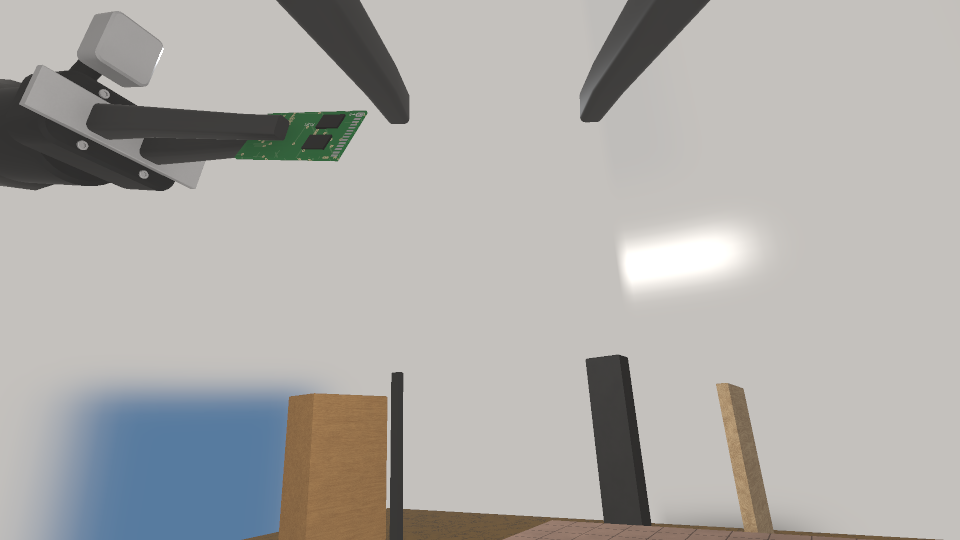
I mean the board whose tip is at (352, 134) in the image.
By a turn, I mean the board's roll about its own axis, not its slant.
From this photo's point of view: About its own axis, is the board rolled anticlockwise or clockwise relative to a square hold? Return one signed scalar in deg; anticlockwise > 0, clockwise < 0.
-18

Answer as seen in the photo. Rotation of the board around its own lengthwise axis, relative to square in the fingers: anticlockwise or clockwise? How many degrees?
18° clockwise
